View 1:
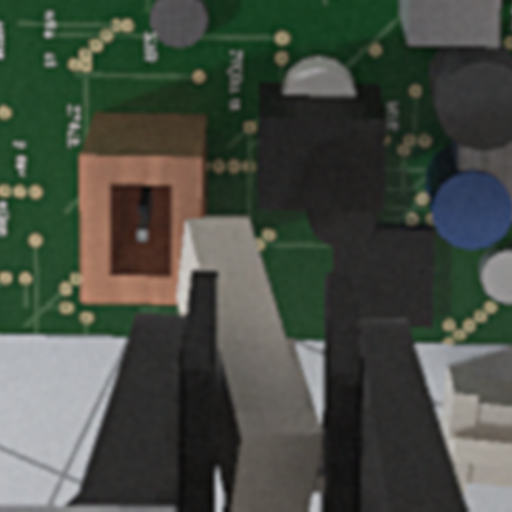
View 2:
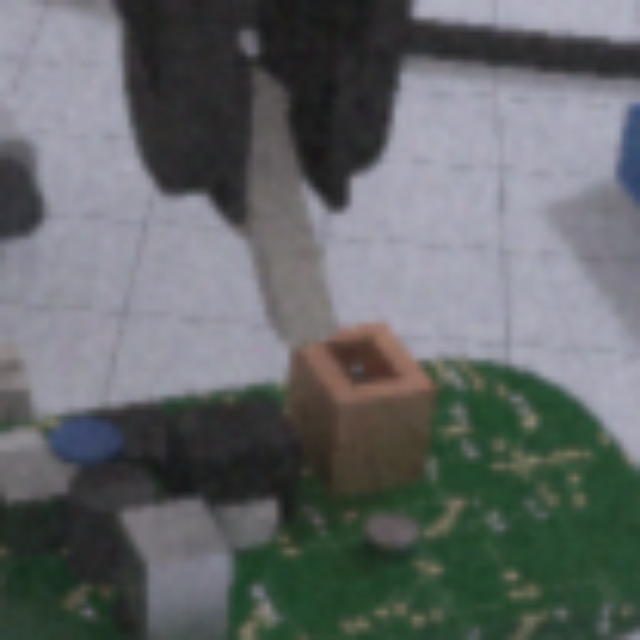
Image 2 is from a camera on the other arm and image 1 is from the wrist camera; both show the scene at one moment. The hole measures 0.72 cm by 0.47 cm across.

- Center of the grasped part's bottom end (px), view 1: (211, 254)
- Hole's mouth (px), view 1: (140, 230)
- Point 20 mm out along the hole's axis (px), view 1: (115, 354)
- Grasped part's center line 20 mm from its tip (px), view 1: (267, 463)
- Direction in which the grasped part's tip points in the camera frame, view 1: [-0.19, -0.42, 0.89]
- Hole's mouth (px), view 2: (361, 360)
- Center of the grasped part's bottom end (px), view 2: (305, 332)
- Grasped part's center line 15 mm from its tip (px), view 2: (261, 166)
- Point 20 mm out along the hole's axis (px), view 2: (382, 152)
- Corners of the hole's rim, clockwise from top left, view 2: (321, 343), (371, 335), (403, 378), (352, 386)
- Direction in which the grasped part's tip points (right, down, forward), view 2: [0.25, 0.87, 0.42]
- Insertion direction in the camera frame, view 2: [-0.05, 0.80, 0.60]
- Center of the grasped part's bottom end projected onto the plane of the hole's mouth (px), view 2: (302, 367)
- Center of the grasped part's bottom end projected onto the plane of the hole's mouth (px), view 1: (213, 235)
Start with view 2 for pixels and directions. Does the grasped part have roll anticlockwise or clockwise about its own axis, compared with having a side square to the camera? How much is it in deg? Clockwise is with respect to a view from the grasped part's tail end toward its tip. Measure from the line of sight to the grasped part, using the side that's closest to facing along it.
Unclear from this view: probably between 14.0 degrees clockwise and 20.0 degrees anticlockwise. I'd look again from closer, or from another side.
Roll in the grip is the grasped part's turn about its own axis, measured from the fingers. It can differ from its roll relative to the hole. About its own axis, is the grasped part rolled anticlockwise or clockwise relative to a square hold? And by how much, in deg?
Clockwise, 6.1 degrees
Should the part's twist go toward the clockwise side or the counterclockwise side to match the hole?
counterclockwise
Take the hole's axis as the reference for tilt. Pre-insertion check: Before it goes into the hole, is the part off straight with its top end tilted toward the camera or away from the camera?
Its top end is tilted 10.1° away from the camera.
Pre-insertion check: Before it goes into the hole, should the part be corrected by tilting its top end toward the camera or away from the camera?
Its top end should be tilted 10.1° toward the camera.
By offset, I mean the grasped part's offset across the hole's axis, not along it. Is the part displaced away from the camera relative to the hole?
No
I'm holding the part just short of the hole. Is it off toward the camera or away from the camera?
It's off toward the camera.
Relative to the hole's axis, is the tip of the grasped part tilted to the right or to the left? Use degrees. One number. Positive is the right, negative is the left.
+17.9
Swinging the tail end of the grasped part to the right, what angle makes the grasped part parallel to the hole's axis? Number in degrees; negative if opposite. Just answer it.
+17.9
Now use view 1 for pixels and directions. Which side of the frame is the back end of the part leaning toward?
Right
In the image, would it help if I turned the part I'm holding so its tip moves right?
Yes
